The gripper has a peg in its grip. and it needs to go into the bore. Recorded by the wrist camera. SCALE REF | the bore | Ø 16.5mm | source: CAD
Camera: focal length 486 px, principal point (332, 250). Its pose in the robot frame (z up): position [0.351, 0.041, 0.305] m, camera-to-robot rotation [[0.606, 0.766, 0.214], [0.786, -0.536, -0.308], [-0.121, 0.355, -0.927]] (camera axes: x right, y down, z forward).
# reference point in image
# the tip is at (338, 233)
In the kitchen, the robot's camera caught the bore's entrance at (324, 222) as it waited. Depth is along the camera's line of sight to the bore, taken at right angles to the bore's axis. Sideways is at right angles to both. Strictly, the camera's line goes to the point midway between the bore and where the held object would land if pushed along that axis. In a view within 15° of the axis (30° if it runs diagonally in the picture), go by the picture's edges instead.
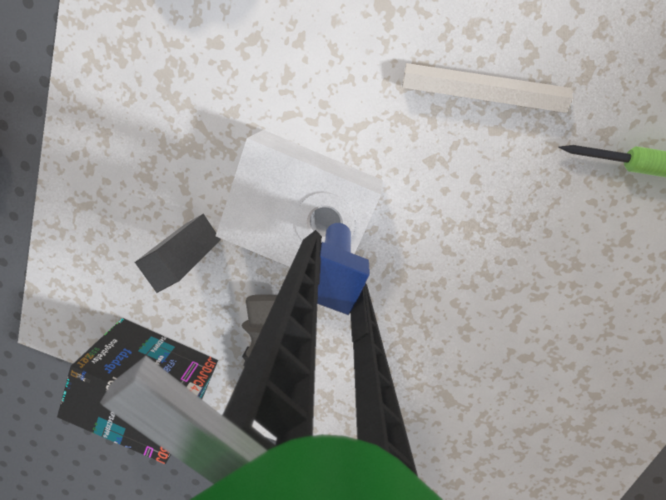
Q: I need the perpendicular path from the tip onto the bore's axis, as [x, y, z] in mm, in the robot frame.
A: [-6.5, -5.8, 0.0]
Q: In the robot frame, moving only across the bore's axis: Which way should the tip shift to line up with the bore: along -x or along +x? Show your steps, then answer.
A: Move right ≈ -8.6 mm, along [0.85, 0.53, 0.00]
Move farther from the camera ≈ 1.5 mm, along [0.53, -0.85, 0.00]
x: -8.6 × 0.85 + 1.5 × 0.53 = -6.5 mm
=> -x
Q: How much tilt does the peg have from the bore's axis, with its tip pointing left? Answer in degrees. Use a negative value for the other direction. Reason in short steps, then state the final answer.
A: Tip at (338, 233)
50 mm back along its center line: (335, 284)
If it were straight, that would be at (324, 273)
The difference has a component of 13.6 px right
At about 2.43 px/mm, that's 13.6 / 2.43 = 5.6 mm
Its rear end leans asin(5.6 / 50) = 6° that way, so its tip points left
=> 6
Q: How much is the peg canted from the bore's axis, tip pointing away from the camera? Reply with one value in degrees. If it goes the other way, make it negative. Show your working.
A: Tip at (338, 233)
50 mm back along its center line: (335, 284)
If it were straight, that would be at (324, 273)
The difference has a component of 6.8 px farther from the camera
At about 2.21 px/mm, that's 6.8 / 2.21 = 3.1 mm
Its rear end leans asin(3.1 / 50) = 4° that way, so its tip points closer to the camera
=> -4
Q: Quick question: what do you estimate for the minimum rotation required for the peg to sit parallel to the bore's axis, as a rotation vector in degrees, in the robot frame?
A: [0, -7, 0]
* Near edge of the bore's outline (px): (330, 209)
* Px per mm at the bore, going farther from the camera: 1.8
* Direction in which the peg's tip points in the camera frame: [0.04, -0.45, 0.89]
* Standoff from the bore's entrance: 12.0 mm
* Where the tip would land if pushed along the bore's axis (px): (340, 226)
